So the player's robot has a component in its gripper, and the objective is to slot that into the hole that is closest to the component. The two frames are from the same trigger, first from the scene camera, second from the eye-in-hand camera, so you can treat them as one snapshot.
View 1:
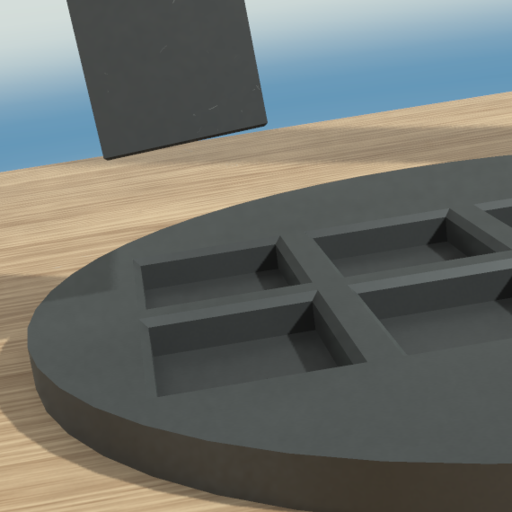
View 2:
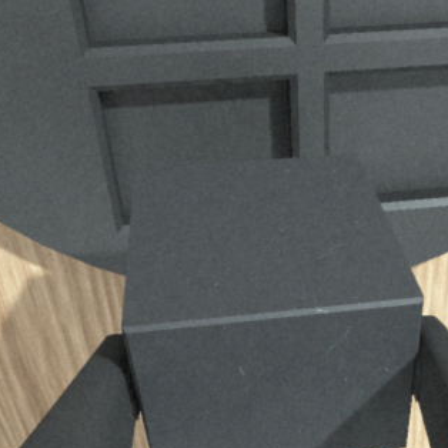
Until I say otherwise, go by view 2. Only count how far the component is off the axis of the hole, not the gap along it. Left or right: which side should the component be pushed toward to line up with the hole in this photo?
left
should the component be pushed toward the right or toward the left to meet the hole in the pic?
toward the left
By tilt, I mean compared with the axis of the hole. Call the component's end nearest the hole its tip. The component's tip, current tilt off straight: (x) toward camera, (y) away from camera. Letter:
x
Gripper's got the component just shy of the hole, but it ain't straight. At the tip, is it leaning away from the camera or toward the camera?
Toward
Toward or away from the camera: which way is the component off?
Away from the camera
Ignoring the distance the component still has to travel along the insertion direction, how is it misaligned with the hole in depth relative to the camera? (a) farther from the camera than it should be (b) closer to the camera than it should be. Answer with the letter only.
a
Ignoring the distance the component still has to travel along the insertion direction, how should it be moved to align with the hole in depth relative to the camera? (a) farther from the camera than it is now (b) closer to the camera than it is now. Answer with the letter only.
b
